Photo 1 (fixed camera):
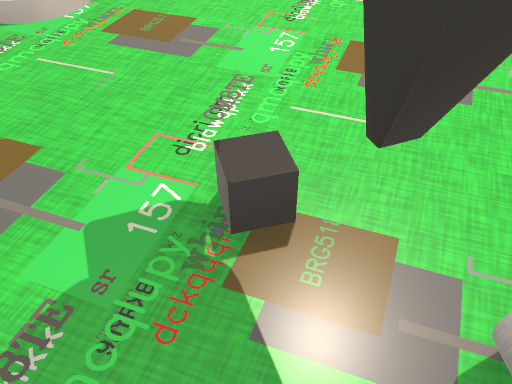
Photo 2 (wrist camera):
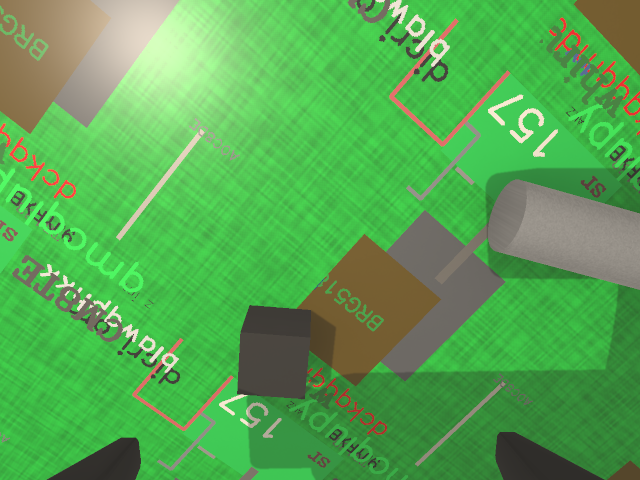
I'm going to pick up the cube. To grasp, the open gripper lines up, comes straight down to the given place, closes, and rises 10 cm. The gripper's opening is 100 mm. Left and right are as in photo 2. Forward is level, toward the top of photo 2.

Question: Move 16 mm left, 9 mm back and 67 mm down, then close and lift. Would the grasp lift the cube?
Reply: Yes.

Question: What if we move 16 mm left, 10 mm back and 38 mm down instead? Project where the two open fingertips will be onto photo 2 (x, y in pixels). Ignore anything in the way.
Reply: (135, 404) and (411, 400)

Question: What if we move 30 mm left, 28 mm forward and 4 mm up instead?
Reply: (5, 366) and (394, 361)

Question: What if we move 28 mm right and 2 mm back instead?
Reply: (239, 456) and (592, 451)

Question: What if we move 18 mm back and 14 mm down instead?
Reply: (160, 468) and (475, 464)
